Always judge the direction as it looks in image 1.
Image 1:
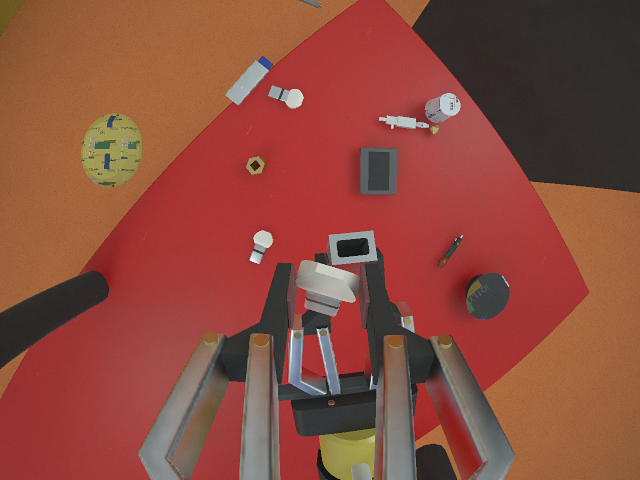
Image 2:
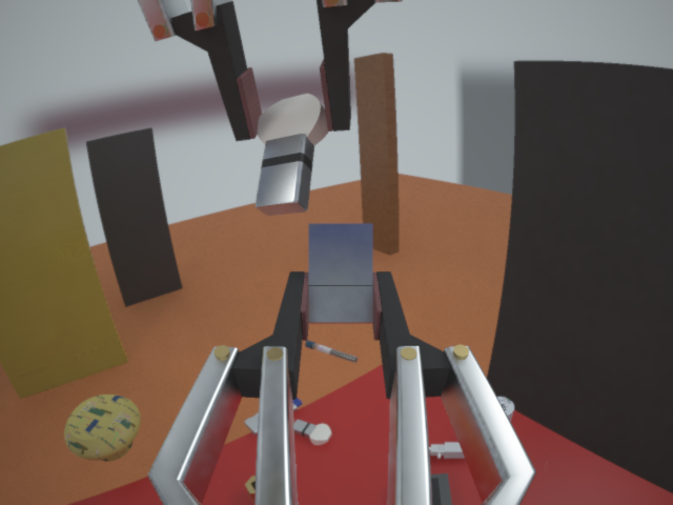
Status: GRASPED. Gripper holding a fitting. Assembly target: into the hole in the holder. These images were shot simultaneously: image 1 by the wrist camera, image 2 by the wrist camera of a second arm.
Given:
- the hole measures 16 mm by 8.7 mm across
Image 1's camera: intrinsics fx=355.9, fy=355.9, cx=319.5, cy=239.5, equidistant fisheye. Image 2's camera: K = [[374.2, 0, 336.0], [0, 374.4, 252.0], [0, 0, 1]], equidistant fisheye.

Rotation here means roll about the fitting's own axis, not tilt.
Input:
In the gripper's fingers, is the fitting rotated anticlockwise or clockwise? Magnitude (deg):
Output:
15.6° clockwise
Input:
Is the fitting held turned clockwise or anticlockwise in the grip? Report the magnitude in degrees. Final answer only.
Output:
15.6° clockwise
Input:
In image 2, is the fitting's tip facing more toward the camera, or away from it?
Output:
toward
